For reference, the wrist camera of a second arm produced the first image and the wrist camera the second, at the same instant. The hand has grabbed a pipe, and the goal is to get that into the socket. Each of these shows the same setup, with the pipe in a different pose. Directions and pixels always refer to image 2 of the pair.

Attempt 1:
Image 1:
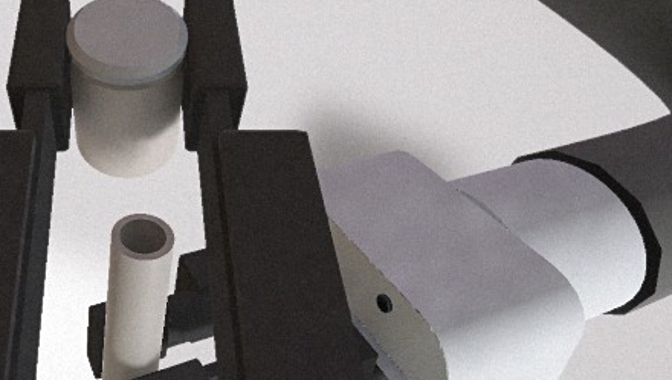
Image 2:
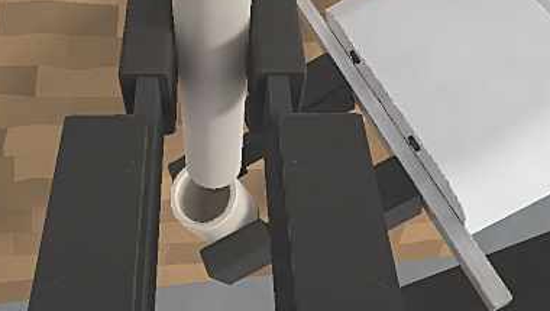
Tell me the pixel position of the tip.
(213, 162)

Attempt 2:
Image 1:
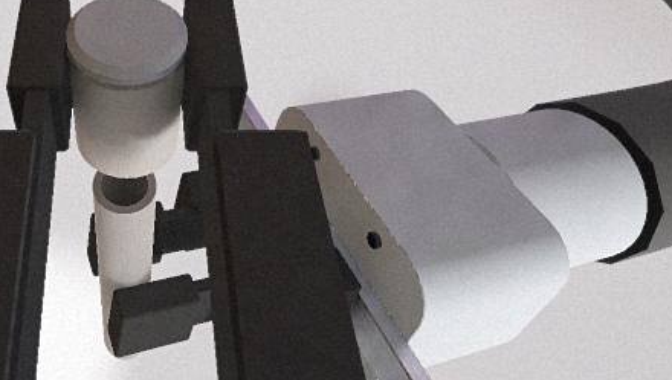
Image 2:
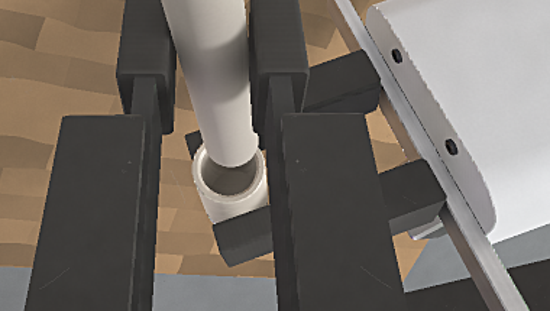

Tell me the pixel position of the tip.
(231, 141)

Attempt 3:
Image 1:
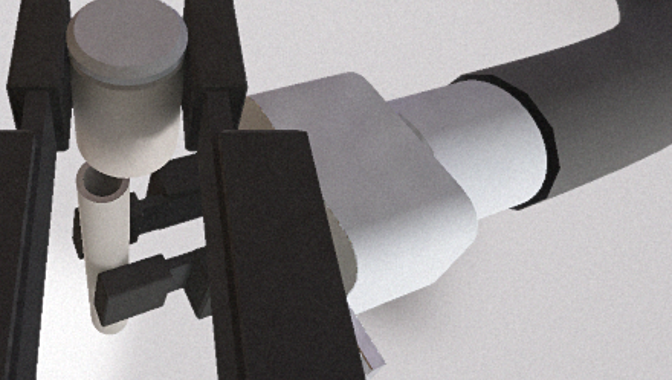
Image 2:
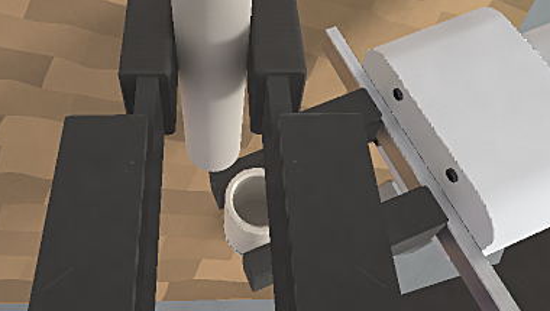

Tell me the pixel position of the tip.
(213, 145)

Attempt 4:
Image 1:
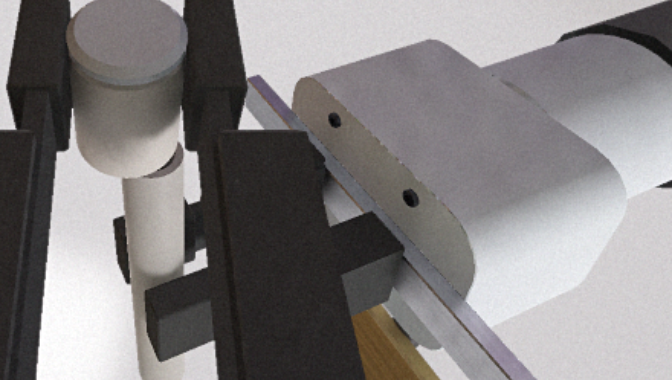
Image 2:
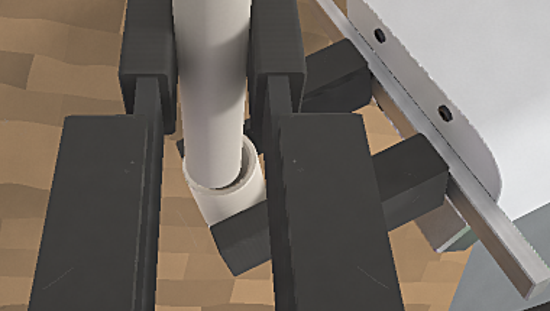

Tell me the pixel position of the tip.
(213, 162)
